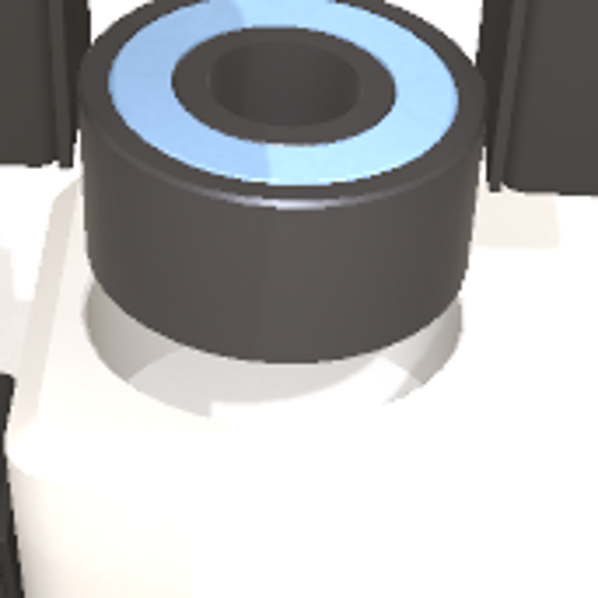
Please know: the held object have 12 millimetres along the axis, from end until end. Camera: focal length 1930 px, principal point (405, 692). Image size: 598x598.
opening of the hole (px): (275, 303)
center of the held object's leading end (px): (278, 241)
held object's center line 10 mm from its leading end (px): (283, 114)
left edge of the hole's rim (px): (86, 301)
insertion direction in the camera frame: [-0.05, 0.69, 0.72]
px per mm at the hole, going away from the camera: 8.2
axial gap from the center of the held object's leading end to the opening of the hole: 5.6 mm
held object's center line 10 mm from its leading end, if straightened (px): (278, 110)
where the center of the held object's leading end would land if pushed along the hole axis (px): (278, 309)
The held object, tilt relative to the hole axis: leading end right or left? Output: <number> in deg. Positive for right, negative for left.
-2
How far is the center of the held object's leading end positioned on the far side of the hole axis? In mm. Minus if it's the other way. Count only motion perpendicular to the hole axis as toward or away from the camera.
-0.6
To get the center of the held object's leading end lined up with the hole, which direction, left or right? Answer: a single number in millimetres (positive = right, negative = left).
-0.2
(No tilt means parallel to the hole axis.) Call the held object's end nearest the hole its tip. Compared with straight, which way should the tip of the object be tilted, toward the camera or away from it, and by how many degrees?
Toward the camera, 2°
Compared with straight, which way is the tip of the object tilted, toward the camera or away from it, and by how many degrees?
Away from the camera, 2°
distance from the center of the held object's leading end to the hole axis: 0.7 mm
